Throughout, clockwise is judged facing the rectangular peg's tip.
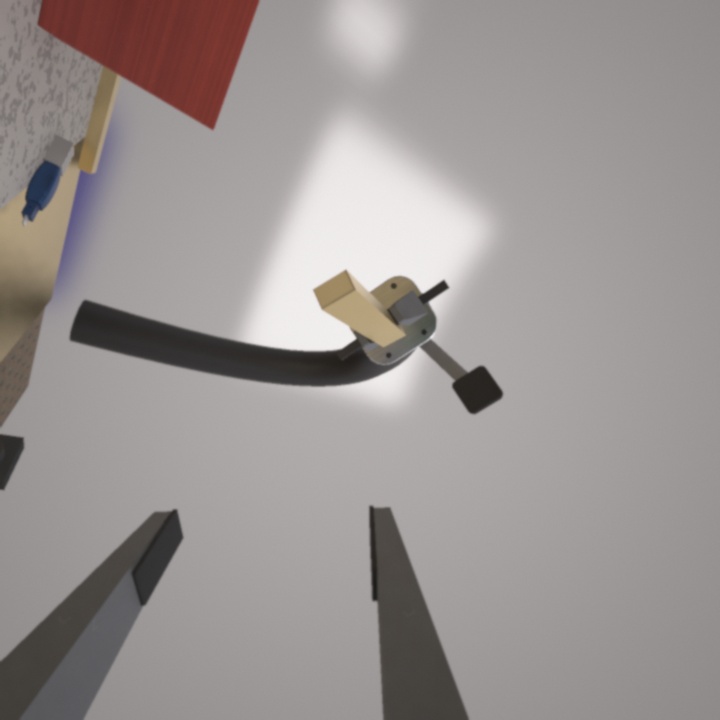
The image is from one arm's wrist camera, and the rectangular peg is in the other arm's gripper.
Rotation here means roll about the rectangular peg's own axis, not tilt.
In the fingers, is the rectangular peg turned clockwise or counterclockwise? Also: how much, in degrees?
Clockwise, 5 degrees

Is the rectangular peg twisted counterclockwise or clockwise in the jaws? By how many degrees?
Clockwise, 5 degrees
